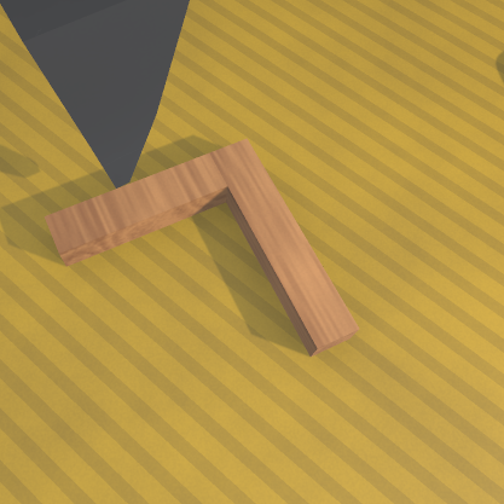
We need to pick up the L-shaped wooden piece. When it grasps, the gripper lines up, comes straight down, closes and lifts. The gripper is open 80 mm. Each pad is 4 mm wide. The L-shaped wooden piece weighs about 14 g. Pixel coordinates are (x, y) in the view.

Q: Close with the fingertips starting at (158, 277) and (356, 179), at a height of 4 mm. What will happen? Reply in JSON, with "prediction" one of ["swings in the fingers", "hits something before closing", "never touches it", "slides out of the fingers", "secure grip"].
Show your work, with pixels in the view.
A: Way in: clear.
The fingers overlap it by 7 mm from their tips.
Width at the pads: 14 mm
Once gripped, the pads press on it head-on.
Weight: about 14 g
Center of mass: (215, 227), 17 mm horizontally from the middle of where it's gripped
The pads can hold that.
Answer: {"prediction": "secure grip"}
